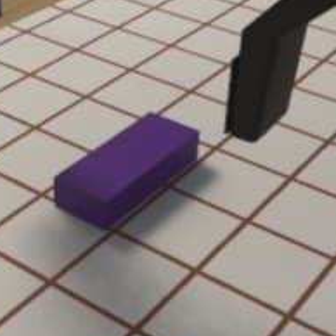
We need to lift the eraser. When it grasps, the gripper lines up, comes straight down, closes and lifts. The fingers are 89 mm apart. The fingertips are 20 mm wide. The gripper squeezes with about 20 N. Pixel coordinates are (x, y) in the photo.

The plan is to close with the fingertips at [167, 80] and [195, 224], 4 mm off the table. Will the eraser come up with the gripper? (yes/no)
no
